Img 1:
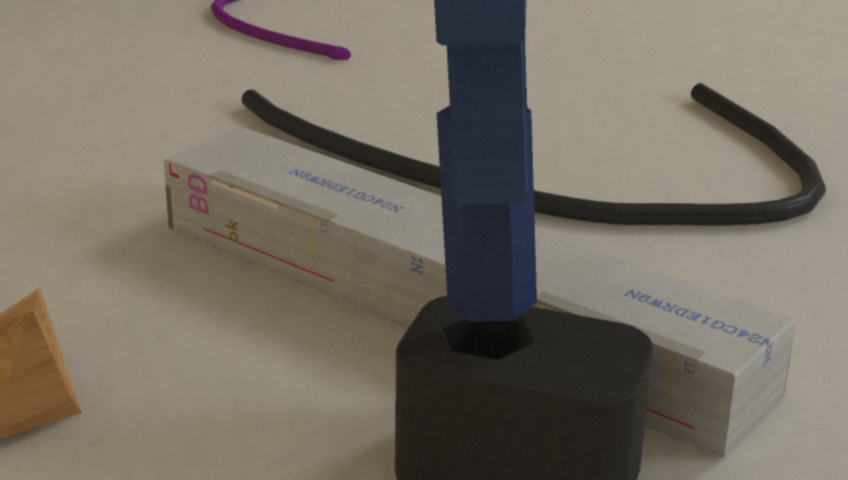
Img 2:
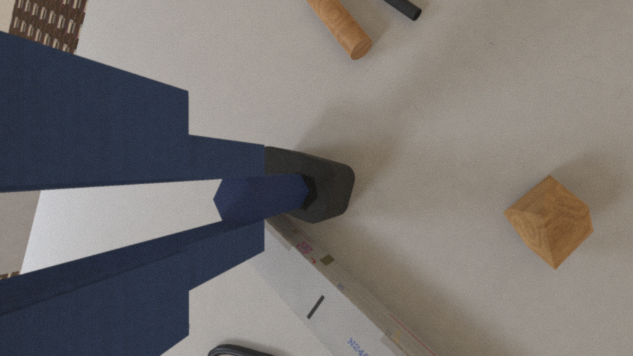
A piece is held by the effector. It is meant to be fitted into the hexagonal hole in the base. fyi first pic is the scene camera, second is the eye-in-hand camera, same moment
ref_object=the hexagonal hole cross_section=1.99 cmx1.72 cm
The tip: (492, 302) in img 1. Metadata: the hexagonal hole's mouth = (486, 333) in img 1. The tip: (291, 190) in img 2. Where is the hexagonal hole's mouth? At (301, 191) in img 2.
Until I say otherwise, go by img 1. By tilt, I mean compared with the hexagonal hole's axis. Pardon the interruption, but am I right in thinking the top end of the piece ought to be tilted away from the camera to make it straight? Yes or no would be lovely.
No

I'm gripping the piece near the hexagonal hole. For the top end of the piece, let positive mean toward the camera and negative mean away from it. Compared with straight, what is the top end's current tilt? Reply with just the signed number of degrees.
-2

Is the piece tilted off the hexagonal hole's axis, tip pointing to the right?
yes

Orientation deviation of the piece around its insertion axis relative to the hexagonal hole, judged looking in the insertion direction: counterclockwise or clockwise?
counterclockwise
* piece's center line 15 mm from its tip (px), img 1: (489, 239)
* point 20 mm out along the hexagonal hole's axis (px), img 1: (489, 252)
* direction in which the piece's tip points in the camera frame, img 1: [0.06, 0.90, 0.42]
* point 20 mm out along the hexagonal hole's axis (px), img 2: (280, 192)
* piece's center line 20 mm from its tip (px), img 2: (270, 194)
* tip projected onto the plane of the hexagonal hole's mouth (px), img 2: (299, 189)
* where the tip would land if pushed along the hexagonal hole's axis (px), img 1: (490, 334)

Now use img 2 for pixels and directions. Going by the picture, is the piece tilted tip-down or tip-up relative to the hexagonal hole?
tip-up

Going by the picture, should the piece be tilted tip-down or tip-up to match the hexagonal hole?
tip-down
